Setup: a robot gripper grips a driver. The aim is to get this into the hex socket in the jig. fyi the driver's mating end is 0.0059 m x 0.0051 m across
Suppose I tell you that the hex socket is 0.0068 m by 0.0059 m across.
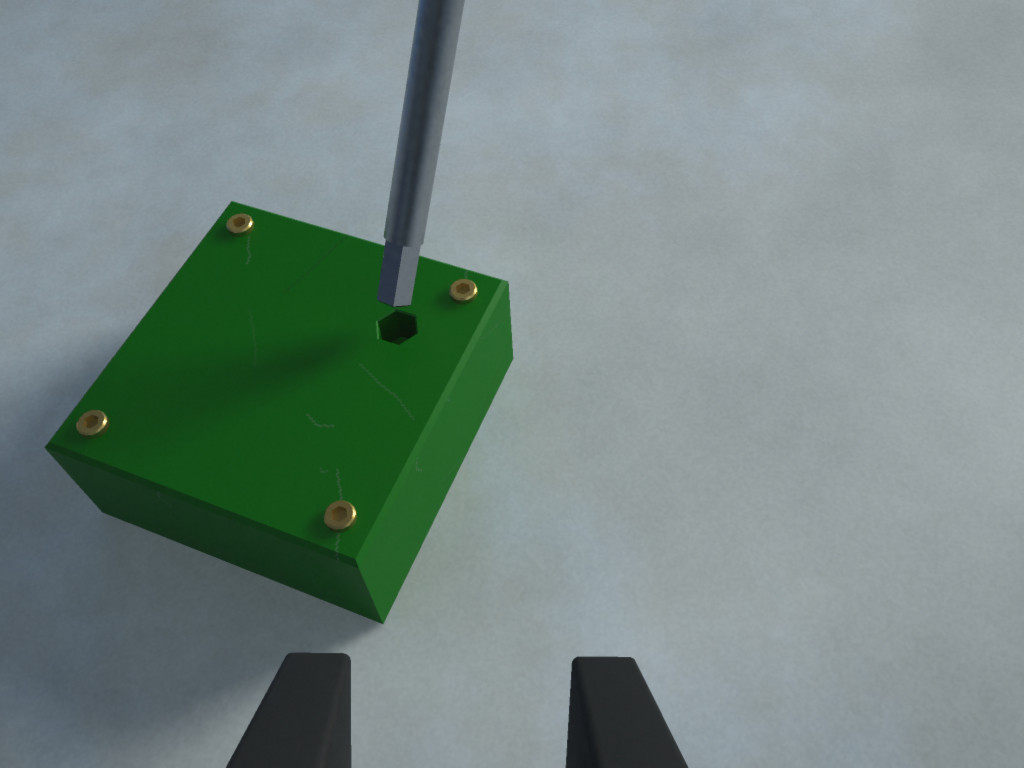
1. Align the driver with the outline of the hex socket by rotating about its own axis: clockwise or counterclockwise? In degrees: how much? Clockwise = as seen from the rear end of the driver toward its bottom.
6° counterclockwise

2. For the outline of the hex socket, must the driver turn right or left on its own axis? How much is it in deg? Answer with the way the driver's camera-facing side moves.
6° right

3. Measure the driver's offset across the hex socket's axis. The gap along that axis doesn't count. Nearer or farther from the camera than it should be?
farther

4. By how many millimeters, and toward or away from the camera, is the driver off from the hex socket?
0.7 mm away from the camera.

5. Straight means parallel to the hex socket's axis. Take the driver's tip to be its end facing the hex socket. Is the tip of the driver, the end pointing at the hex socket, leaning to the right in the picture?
No

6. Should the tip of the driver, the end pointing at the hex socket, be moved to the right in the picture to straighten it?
Yes

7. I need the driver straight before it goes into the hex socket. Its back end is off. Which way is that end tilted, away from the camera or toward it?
Away from the camera.

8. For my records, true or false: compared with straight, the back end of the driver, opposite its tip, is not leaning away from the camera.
False

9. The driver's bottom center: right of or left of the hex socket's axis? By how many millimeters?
0.4 mm right

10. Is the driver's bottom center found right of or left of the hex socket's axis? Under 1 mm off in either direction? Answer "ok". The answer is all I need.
ok
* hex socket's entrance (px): (396, 326)
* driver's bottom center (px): (393, 300)
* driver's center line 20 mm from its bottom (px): (414, 173)
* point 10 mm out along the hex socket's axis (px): (387, 286)
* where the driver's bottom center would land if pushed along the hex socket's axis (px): (398, 322)
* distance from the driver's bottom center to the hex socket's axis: 0.8 mm
